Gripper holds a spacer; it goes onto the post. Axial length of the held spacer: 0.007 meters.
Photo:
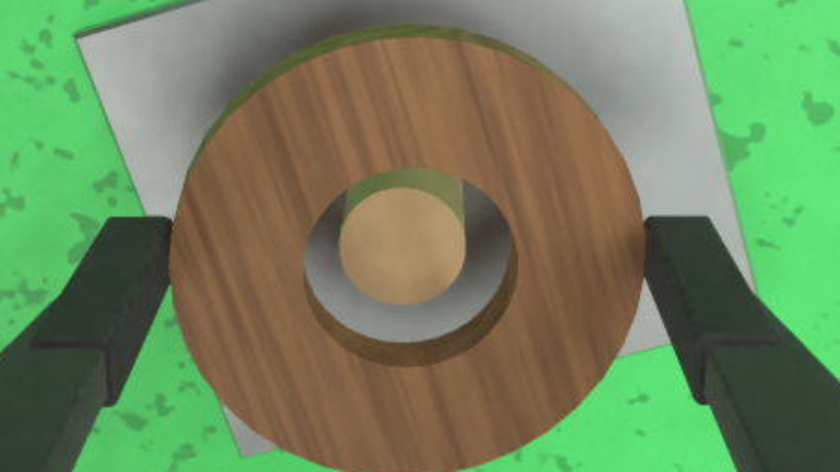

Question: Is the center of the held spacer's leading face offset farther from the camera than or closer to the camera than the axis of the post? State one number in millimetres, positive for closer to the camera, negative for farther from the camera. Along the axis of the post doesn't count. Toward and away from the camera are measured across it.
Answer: 1.0
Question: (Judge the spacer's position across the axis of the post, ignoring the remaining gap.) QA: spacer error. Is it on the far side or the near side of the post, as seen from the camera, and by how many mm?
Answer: Near side, 1.0 mm
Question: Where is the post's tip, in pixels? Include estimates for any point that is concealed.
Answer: (402, 247)
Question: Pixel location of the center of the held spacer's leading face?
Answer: (407, 248)
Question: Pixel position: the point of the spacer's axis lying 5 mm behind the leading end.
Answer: (410, 264)
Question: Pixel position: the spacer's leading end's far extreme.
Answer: (396, 450)
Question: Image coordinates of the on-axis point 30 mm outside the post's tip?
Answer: (396, 357)
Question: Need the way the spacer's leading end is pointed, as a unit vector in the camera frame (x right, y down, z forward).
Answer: [-0.09, -0.33, 0.94]
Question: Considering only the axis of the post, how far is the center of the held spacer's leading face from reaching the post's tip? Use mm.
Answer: 2.7 mm
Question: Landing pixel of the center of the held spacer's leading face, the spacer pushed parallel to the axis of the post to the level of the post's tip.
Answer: (407, 239)
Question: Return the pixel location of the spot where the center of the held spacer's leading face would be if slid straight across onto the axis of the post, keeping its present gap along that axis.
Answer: (401, 255)
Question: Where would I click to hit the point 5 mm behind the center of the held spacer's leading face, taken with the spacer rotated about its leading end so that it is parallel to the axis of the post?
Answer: (406, 264)
